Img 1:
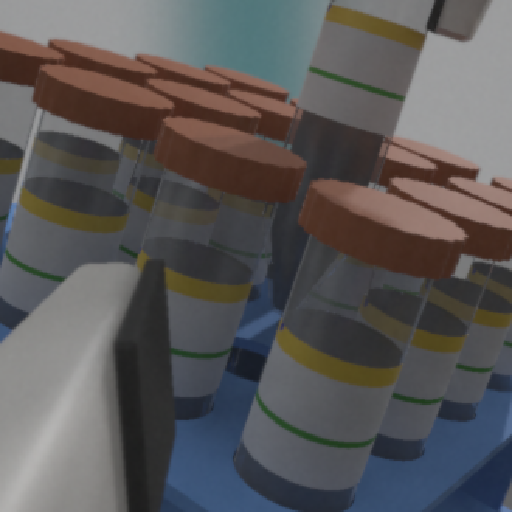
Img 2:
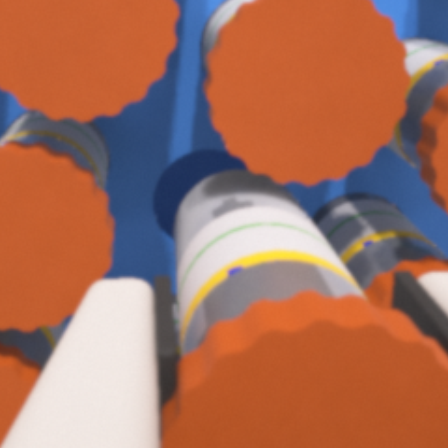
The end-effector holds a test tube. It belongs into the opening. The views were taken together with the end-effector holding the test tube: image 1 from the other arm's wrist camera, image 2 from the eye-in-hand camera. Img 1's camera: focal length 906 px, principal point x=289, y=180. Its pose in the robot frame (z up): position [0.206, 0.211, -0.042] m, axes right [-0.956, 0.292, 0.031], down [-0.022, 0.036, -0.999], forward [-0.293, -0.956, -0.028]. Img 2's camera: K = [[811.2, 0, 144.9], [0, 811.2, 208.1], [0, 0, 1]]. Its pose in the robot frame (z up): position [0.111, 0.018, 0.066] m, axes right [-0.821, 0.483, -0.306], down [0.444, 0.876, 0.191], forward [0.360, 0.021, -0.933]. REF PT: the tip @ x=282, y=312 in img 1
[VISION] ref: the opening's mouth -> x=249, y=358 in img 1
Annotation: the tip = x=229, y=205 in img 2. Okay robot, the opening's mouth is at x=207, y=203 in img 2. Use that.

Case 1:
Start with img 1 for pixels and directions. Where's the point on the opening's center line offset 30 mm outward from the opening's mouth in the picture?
x=293, y=227
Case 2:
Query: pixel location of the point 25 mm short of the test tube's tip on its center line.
x=318, y=201
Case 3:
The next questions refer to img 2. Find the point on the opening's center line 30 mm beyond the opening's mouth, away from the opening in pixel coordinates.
x=222, y=256
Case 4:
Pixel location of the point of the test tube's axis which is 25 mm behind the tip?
x=243, y=245
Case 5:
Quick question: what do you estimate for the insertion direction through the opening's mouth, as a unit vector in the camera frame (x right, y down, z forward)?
[0.00, -0.29, 0.96]
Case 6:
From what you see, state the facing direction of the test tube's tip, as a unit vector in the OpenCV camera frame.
[0.01, -0.25, 0.97]
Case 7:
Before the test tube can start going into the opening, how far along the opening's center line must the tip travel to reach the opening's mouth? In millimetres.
11.3 mm
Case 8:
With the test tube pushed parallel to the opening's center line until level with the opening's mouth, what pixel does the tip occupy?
x=223, y=188
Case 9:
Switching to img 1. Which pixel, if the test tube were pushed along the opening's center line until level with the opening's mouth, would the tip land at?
x=266, y=359
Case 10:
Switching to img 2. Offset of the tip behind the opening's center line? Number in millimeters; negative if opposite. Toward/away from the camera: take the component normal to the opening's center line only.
-1.9
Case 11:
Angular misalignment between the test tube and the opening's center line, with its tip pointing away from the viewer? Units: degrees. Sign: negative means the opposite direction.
3
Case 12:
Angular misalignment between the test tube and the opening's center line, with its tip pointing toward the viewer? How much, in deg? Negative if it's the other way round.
-3
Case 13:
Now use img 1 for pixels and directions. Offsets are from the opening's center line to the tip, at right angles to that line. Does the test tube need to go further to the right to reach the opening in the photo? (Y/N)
N
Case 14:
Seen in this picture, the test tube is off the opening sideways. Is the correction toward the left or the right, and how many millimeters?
Toward the left, 3.4 mm
